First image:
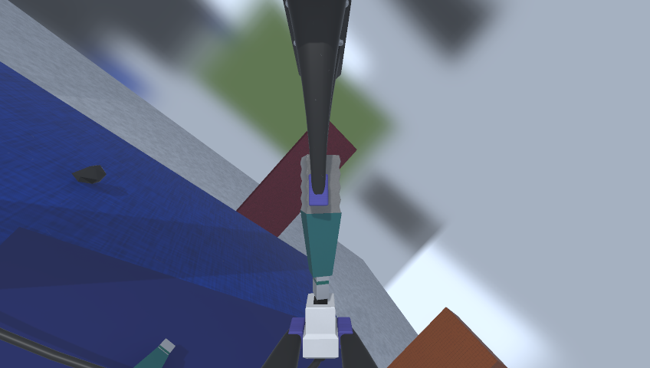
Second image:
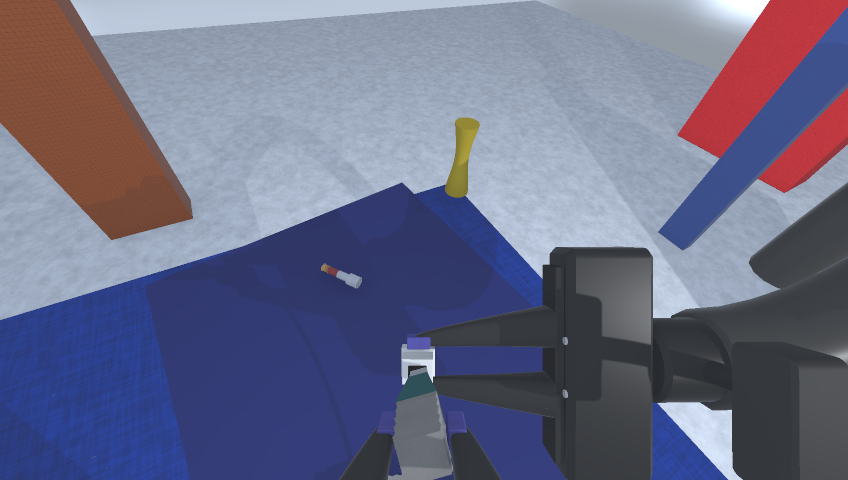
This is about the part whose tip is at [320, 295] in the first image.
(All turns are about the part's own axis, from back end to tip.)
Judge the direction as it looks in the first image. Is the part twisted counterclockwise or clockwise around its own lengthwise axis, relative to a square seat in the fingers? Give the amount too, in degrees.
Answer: counterclockwise, 14 degrees

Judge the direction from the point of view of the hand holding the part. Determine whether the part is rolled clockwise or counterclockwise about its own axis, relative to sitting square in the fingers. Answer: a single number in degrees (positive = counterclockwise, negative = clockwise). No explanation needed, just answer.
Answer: 14

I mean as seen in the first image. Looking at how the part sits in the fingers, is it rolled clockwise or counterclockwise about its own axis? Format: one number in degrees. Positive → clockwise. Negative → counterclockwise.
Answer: -14
